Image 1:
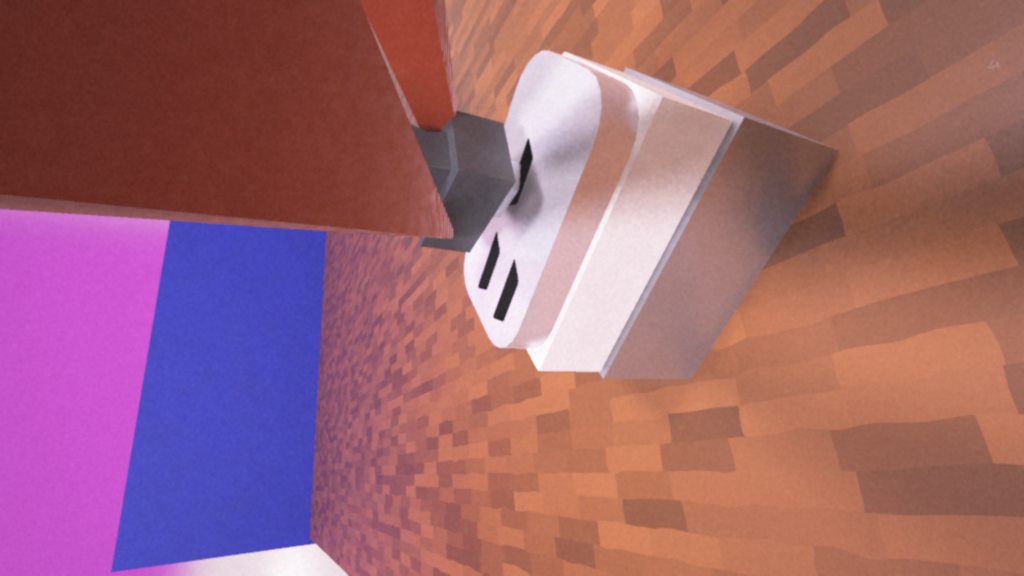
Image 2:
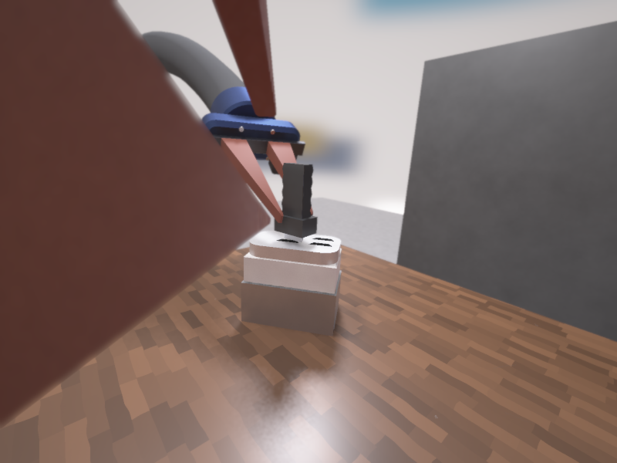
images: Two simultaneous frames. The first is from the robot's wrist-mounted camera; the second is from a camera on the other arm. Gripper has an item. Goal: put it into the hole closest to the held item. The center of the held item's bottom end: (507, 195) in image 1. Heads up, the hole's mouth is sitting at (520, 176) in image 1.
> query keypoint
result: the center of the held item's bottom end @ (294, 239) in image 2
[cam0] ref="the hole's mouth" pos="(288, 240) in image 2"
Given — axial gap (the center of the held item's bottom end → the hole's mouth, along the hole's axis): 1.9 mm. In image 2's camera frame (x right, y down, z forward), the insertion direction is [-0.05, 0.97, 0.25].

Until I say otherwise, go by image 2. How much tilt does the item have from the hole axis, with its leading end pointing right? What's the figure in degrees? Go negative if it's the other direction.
0.2

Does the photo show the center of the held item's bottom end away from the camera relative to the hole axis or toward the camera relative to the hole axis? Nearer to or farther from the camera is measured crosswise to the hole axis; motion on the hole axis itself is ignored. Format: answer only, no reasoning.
Toward

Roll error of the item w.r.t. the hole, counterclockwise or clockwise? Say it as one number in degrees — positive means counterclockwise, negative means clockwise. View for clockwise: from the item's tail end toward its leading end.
-26.0

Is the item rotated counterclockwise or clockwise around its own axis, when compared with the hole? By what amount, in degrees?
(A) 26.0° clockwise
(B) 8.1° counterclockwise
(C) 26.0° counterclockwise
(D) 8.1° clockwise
A
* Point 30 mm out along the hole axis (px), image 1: (406, 152)
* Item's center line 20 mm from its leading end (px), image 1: (434, 181)
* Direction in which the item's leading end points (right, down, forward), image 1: [0.89, 0.09, 0.44]
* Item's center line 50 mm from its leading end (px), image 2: (297, 177)
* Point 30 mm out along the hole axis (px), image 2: (289, 204)
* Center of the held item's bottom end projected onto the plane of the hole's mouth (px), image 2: (294, 241)
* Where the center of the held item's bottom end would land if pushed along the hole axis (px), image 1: (513, 196)

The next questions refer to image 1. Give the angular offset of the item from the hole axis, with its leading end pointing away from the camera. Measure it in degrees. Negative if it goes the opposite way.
-0.7

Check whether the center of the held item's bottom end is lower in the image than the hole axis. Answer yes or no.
Yes
